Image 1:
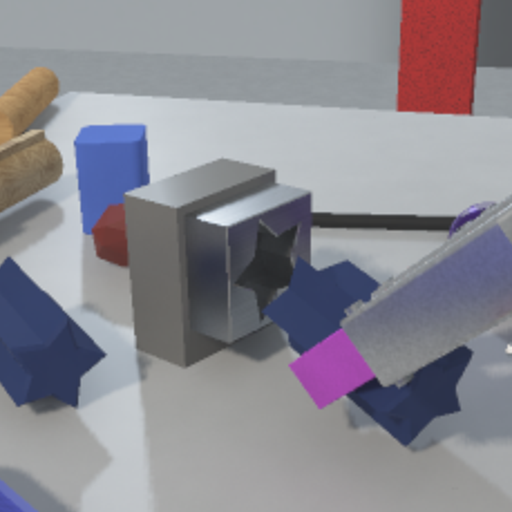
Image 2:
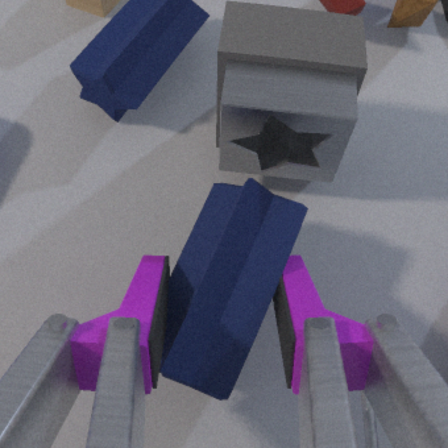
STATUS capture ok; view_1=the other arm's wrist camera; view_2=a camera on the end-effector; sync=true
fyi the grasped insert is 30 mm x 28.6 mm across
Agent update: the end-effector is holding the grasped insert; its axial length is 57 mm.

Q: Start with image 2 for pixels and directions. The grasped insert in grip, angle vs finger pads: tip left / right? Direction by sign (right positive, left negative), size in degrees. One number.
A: +24
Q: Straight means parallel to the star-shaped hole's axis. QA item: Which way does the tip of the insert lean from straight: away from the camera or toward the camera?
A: The tip leans 7° toward the camera.
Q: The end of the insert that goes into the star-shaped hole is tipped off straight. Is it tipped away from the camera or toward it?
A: toward
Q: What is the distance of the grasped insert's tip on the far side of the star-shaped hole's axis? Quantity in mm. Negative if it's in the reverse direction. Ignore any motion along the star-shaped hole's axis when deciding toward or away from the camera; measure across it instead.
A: +3.8
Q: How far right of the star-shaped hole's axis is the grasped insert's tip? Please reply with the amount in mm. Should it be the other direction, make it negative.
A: -3.9
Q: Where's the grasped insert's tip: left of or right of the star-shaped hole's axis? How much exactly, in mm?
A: left, 3.9 mm
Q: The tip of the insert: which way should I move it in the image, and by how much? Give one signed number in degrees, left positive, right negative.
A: 17°
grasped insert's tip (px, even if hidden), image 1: x=305, y=296
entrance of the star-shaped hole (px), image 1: x=271, y=267
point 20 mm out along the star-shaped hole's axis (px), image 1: x=325, y=282
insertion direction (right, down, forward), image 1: [-0.71, -0.32, 0.63]
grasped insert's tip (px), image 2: x=265, y=199
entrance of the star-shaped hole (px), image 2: x=282, y=147
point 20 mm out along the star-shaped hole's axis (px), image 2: x=278, y=207
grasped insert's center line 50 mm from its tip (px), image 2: x=194, y=359
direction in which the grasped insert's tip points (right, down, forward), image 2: [0.40, -0.84, 0.37]
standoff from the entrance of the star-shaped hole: 15.7 mm
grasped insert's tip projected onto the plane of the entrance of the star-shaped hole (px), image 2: x=268, y=153
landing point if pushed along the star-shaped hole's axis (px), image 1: x=264, y=283
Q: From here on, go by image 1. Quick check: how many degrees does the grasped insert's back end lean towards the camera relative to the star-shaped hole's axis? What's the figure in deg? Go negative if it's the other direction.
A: +11
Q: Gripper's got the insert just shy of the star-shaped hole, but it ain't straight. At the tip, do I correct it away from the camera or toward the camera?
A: Toward
